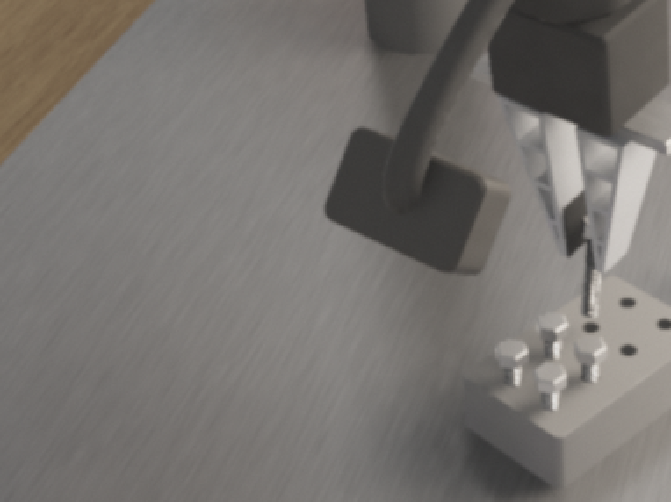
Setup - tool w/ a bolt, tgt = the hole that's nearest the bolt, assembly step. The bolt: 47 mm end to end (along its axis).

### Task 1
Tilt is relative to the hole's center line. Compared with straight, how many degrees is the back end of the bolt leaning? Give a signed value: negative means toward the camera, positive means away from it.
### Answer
+8°
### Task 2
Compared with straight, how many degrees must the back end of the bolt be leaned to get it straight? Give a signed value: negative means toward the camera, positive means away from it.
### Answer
-8°
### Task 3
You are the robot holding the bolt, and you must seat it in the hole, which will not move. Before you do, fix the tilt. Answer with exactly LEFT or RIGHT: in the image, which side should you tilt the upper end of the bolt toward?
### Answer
LEFT
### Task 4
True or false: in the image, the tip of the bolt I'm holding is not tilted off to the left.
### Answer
False
